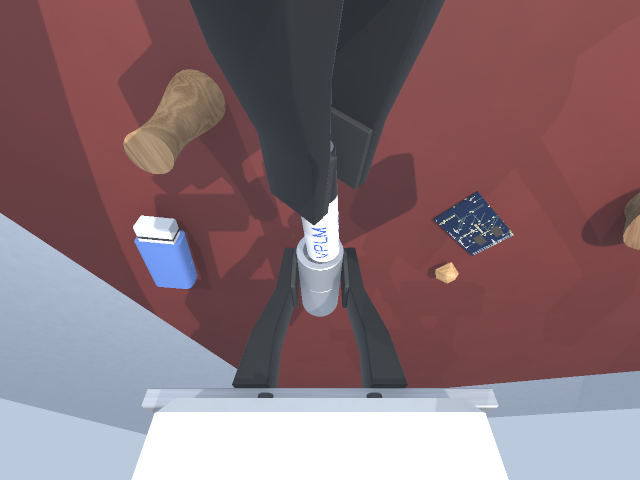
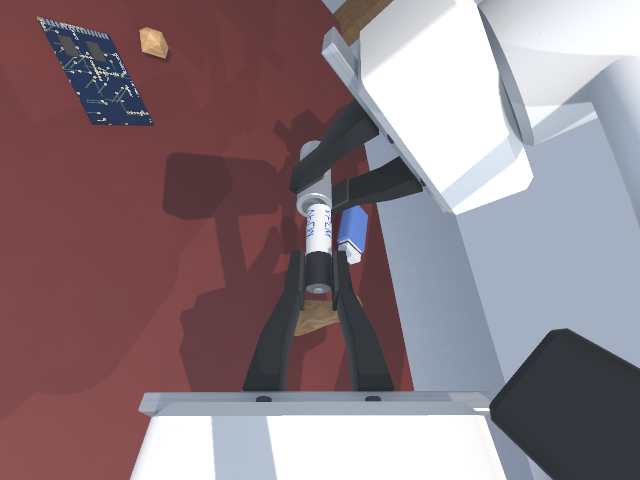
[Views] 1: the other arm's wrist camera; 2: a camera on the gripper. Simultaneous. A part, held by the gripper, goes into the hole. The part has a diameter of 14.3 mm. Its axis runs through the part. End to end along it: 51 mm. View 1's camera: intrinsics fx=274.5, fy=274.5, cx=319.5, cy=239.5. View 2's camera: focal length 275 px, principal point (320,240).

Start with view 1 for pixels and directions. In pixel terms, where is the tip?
(323,249)

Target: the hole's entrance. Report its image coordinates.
(320,249)

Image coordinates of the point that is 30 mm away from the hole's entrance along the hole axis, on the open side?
(320,205)

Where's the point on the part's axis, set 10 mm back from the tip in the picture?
(321,234)

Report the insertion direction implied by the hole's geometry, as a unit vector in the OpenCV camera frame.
[0.00, 0.60, 0.80]

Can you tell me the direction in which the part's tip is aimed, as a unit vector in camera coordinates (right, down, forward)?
[0.08, 0.66, 0.75]

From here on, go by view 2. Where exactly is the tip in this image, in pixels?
(319,210)

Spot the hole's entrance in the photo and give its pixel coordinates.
(314,207)

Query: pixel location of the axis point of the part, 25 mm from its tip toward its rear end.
(318,246)

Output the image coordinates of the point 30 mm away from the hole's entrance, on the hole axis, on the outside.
(313,245)

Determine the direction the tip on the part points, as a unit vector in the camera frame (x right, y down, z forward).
[0.01, -0.85, 0.52]

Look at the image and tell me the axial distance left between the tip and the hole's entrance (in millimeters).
8

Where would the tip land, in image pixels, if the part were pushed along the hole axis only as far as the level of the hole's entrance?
(319,201)

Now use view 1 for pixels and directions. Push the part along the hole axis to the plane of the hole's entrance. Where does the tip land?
(323,259)

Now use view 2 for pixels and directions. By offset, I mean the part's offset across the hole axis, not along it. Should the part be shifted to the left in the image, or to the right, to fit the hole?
It should be shifted to the left.

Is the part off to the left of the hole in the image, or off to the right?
It's off to the right.

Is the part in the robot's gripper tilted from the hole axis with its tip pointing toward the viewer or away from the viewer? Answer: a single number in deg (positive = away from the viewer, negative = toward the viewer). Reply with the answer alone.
-6

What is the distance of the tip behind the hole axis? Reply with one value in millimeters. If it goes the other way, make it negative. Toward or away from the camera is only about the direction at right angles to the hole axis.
-5

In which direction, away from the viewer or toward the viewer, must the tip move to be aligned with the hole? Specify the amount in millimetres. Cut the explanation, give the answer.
5 mm away
